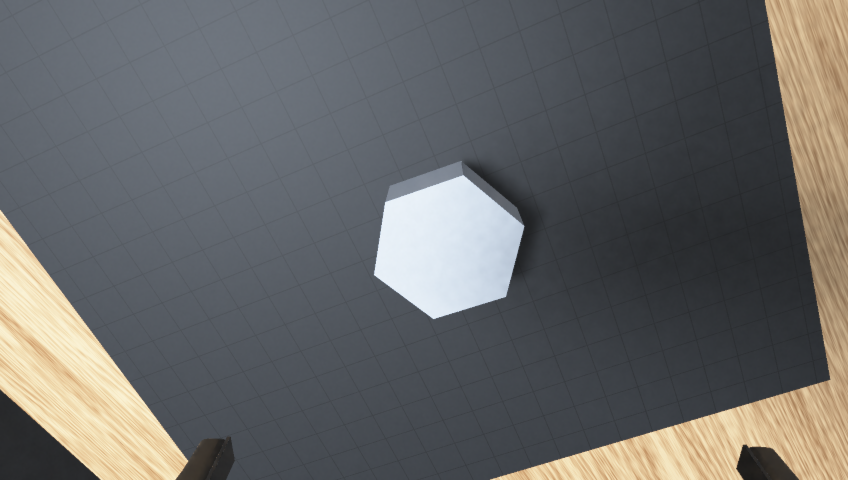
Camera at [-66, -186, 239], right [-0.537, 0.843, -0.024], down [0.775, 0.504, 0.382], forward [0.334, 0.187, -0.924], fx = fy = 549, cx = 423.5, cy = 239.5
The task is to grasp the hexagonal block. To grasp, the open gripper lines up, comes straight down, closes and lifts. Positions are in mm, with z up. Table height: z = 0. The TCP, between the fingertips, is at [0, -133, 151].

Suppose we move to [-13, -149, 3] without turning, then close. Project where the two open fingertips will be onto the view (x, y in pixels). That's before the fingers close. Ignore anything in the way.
[325, 170] and [561, 171]

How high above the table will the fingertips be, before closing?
3 mm

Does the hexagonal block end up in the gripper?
No
